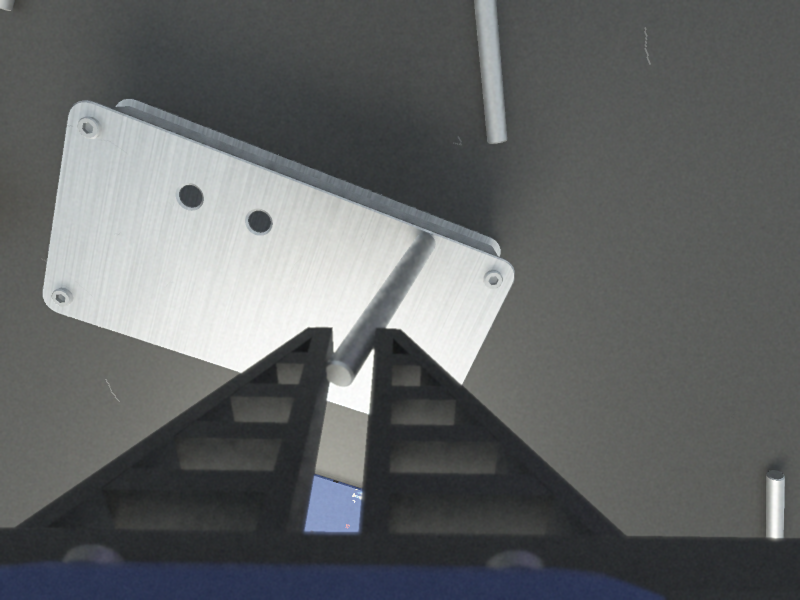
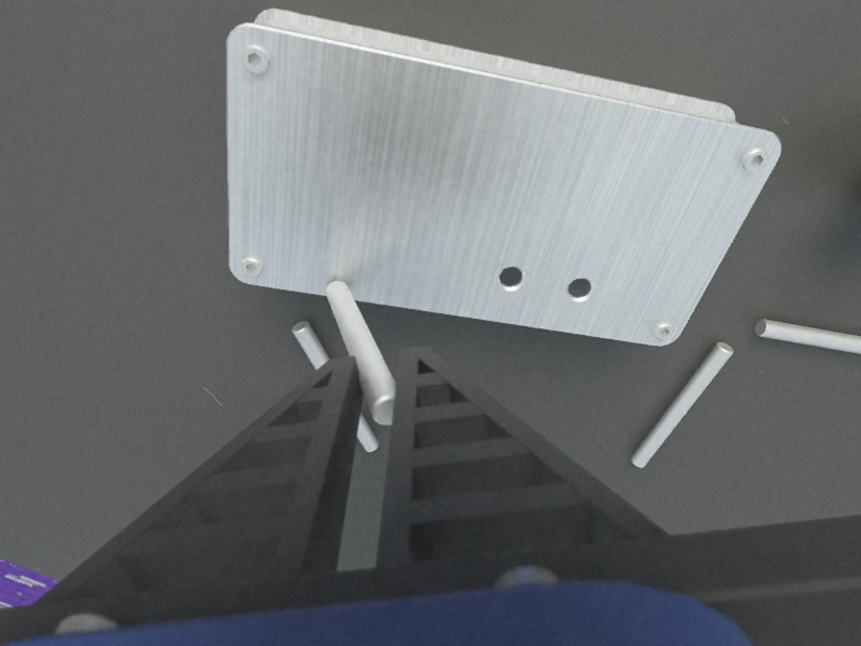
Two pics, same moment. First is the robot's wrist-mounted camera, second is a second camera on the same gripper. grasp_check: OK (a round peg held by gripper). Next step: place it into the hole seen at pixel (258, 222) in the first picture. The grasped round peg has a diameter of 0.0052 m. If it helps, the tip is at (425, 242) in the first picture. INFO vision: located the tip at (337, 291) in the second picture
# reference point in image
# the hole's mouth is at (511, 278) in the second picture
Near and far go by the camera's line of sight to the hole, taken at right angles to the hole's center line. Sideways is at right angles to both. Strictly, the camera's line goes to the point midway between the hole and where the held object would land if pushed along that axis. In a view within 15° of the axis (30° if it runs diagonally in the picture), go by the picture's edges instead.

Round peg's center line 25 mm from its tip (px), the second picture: (356, 334)
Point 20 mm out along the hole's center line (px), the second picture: (524, 329)
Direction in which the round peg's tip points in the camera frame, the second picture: [-0.29, -0.38, 0.88]
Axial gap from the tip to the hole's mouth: 0.9 mm
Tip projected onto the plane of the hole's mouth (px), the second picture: (337, 289)
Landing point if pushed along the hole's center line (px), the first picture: (425, 241)
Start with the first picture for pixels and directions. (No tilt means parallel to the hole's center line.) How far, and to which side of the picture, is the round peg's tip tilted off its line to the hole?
13° to the right
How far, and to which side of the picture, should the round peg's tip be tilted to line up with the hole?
13° to the left
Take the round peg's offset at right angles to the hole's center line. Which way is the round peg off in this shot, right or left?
It's off to the right.
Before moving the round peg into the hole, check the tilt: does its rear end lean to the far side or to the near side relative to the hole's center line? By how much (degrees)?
15° to the far side
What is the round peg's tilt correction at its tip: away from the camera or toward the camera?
The tip needs 15° away from the camera.
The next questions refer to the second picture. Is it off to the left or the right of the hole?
left
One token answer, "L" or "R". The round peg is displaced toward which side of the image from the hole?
L
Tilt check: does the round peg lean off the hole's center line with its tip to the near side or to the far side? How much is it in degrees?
12° to the far side
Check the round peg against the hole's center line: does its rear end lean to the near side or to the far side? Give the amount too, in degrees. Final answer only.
12° to the near side
